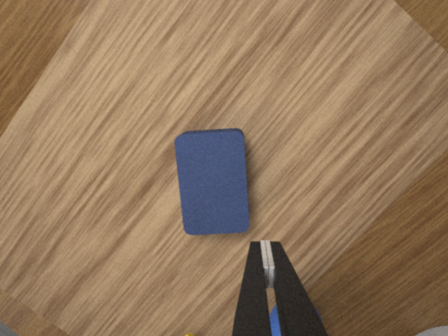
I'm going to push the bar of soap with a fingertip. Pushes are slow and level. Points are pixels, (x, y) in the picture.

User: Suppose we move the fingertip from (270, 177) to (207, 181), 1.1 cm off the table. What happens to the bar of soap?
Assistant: It slides along with almost no turn.
